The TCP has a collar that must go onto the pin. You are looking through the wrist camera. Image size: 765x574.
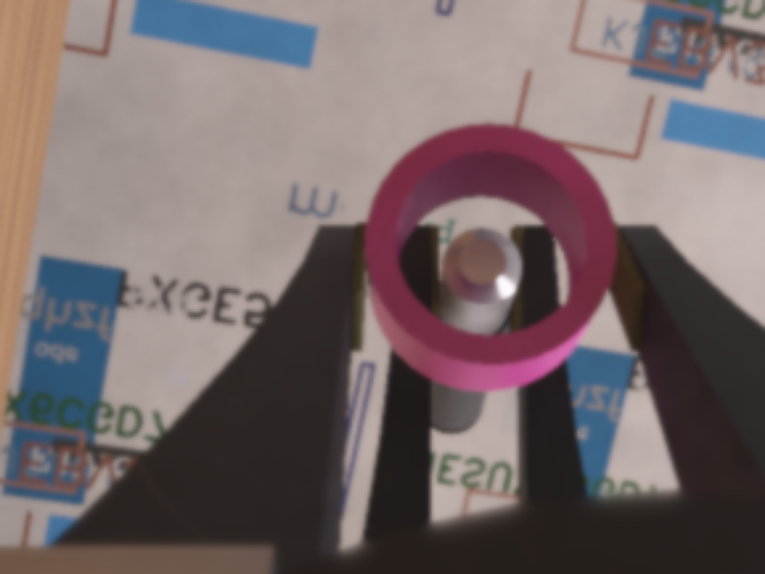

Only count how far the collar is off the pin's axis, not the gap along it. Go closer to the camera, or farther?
Farther.
